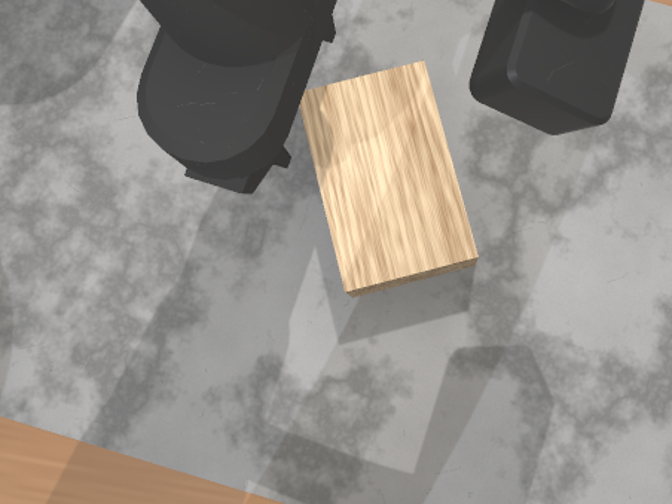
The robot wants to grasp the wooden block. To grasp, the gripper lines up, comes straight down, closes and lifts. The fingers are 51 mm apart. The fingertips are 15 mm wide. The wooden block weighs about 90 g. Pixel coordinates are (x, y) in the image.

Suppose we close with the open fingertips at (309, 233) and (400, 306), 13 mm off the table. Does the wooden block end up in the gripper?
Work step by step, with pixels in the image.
Way in: clear.
The fingers overlap it by 17 mm from their tips.
They meet a corner or a slope.
That's too steep for friction to hold.
Answer: No
